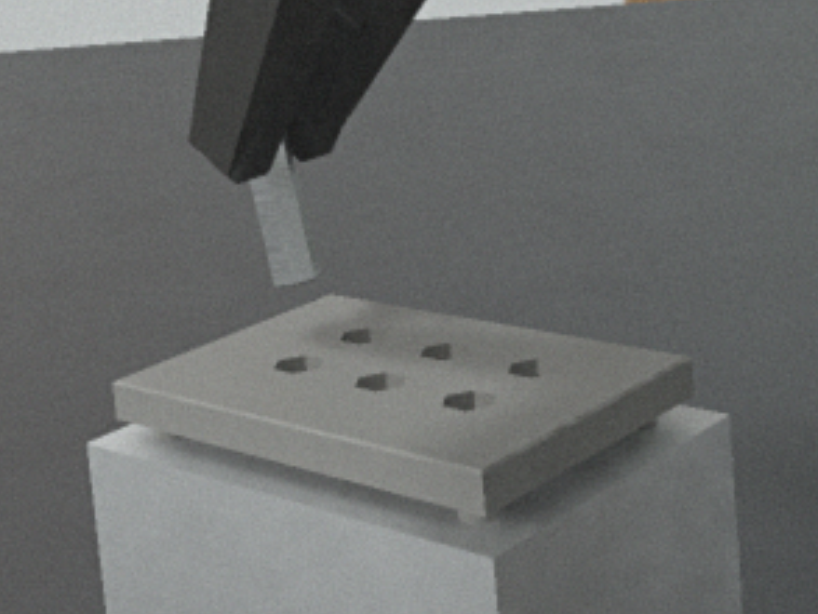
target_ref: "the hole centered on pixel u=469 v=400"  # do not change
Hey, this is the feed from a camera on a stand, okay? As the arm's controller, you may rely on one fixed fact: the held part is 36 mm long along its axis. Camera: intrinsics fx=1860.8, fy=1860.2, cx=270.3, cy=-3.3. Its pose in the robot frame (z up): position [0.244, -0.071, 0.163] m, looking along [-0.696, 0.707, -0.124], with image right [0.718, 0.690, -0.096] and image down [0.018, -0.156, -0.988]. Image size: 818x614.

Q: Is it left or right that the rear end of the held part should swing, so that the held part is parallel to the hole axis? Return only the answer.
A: right
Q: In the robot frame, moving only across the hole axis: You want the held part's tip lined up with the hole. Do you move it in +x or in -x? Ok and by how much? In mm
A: +x, 39 mm
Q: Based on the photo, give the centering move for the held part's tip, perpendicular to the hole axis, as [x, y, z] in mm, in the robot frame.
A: [38.8, -9.9, 0.0]
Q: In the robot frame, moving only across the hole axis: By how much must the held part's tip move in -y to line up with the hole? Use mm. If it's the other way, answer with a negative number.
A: 10
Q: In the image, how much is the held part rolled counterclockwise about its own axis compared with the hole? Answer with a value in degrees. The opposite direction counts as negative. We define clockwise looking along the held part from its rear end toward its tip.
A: 1
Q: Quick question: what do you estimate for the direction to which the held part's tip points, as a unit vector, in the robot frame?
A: [0.20, -0.01, -0.98]
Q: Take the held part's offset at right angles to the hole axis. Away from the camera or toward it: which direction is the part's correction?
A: Toward the camera.
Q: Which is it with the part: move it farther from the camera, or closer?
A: Move it closer to the camera, 33 mm.
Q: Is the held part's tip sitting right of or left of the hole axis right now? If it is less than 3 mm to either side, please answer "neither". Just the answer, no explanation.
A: left
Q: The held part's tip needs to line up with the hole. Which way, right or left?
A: right
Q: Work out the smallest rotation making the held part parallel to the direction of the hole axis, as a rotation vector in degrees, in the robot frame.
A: [0, 11, 0]
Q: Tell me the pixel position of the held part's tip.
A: [298, 282]
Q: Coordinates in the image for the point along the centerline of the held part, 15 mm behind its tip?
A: [275, 183]
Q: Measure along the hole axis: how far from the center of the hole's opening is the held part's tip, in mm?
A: 8 mm
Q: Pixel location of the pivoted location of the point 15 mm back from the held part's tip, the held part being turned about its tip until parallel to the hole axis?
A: [288, 183]
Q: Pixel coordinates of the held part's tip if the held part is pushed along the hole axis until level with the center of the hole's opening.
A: [303, 336]
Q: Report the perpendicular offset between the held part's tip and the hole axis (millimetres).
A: 40 mm
